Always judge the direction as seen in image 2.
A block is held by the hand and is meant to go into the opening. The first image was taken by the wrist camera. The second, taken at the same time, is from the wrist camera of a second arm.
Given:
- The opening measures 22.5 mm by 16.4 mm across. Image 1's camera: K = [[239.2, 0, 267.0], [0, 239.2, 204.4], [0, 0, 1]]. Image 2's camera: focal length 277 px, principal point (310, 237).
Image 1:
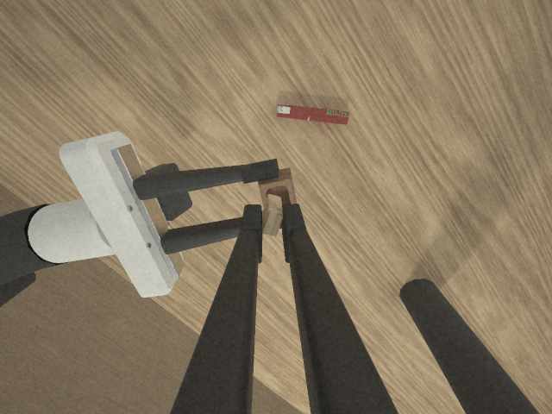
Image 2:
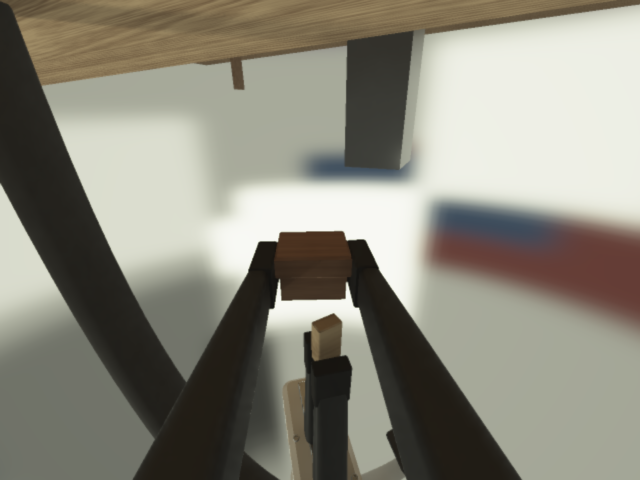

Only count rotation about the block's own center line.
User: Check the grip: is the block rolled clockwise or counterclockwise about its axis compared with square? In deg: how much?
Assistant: 17 degrees counterclockwise
